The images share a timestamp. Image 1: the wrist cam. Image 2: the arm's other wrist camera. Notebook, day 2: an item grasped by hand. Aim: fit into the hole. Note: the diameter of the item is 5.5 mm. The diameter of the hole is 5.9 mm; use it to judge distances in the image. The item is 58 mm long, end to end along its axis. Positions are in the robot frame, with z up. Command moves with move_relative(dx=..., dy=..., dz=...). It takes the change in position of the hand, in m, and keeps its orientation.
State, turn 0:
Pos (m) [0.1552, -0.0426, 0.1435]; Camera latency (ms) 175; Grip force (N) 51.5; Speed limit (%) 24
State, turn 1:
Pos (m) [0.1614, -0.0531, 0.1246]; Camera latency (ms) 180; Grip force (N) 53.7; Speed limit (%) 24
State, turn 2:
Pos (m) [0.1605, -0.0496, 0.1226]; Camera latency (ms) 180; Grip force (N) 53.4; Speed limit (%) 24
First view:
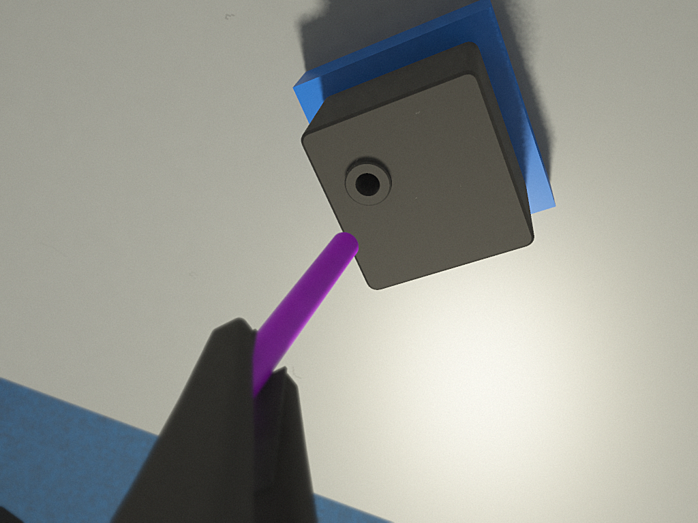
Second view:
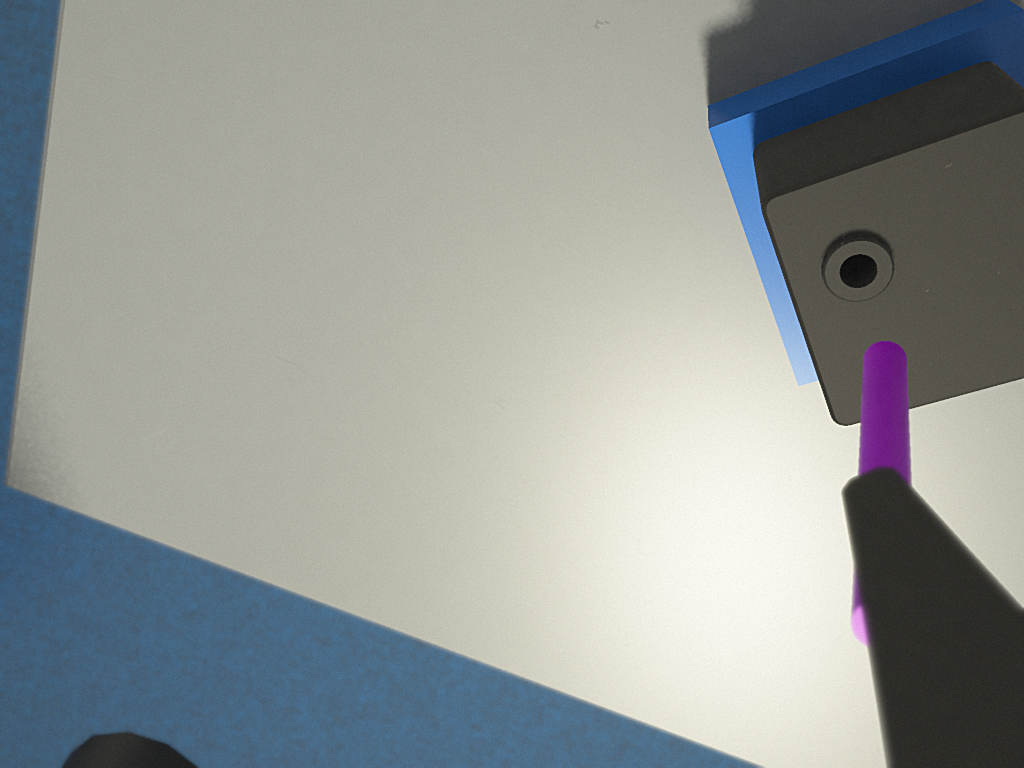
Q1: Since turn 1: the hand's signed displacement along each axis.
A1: [-0.0009, 0.0035, -0.0020]
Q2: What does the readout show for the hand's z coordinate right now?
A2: 0.1226
